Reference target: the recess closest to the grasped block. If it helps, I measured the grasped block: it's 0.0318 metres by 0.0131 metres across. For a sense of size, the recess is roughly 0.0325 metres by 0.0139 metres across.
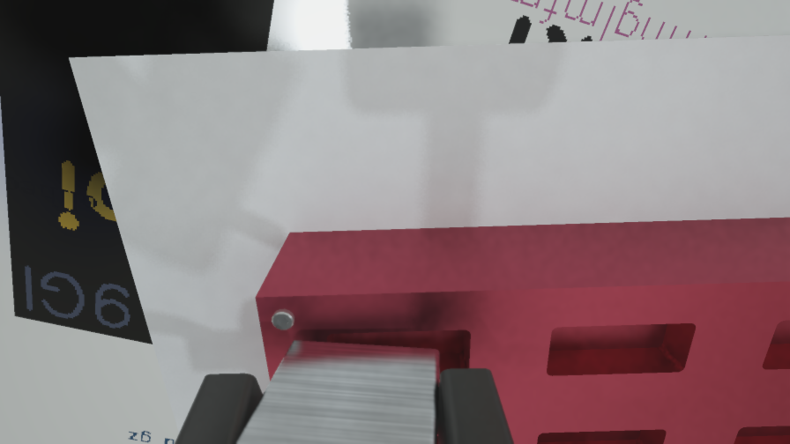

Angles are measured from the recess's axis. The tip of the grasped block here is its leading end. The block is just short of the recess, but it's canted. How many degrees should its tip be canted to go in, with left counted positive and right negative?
+7°
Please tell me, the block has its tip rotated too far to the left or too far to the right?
Too far to the right.
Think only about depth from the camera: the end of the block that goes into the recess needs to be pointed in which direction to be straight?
Toward the camera
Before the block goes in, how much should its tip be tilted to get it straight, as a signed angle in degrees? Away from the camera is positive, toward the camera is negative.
-2°
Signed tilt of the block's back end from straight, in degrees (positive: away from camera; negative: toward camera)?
-2°
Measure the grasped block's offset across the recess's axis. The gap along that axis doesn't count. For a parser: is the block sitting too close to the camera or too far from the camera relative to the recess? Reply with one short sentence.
It is too close to the camera.
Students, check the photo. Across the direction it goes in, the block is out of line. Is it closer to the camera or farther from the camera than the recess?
Closer
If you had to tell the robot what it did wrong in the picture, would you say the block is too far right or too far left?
I'd say it's too far left.
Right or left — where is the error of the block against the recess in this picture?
Left
